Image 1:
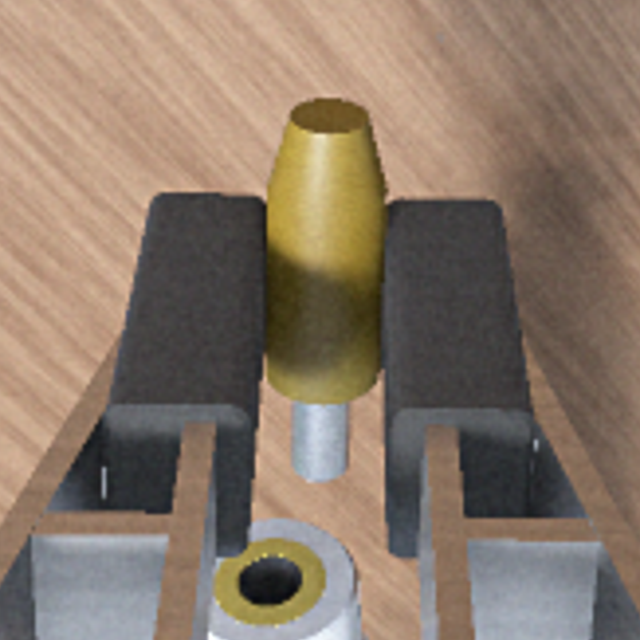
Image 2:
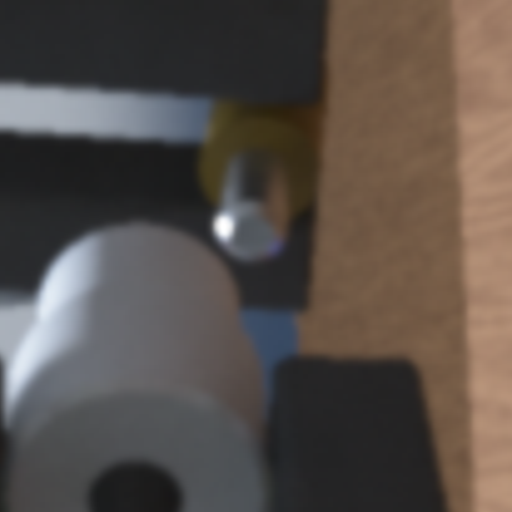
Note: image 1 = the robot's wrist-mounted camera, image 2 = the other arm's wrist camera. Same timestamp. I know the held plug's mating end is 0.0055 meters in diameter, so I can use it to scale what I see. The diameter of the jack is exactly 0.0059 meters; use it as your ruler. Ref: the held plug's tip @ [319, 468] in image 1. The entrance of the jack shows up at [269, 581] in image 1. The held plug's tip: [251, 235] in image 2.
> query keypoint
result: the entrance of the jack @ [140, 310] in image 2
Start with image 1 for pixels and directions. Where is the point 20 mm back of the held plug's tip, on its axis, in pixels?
[324, 285]

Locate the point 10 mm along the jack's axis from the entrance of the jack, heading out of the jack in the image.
[262, 500]

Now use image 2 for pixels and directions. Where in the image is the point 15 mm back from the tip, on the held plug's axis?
[263, 149]

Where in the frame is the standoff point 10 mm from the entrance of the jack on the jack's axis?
[141, 253]

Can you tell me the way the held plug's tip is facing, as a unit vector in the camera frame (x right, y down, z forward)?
[-0.09, 0.44, -0.89]

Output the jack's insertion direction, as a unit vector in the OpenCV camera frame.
[0.01, 0.39, -0.92]

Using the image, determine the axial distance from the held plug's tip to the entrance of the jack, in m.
0.005

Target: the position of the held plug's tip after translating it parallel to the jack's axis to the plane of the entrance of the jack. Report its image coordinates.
[253, 262]

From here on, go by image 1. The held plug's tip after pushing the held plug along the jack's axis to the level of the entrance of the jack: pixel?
[322, 506]

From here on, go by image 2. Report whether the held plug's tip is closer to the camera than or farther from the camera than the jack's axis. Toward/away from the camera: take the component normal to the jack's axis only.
Closer

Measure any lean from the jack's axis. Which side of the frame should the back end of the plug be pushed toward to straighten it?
Left

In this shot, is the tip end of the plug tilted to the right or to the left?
It's tilted to the left.

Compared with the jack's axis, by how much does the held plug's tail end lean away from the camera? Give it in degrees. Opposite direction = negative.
-4

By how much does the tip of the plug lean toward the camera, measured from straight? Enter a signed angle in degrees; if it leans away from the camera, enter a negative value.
-4°

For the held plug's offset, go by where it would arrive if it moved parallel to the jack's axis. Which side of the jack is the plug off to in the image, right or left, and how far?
Right, 9 mm

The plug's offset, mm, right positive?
9 mm
